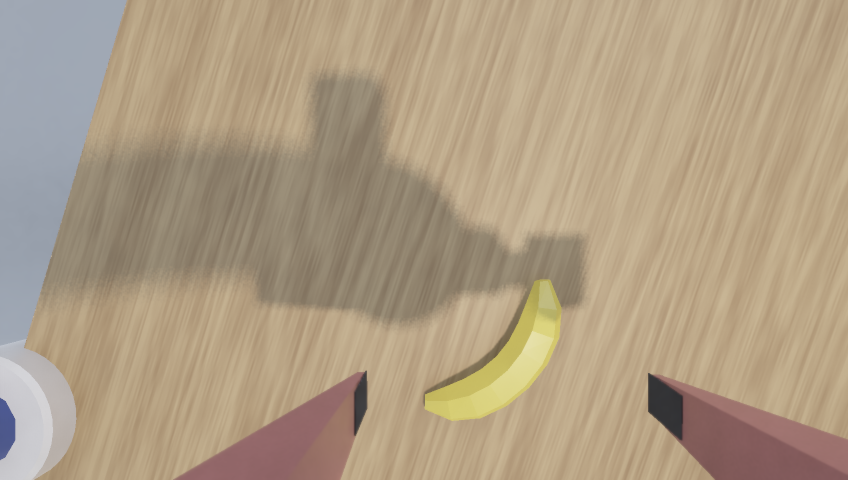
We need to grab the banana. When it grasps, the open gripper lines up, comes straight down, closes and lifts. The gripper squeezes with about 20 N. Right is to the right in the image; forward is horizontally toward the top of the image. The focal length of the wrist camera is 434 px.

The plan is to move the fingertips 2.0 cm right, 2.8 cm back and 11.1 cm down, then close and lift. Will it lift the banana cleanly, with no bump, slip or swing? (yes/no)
yes
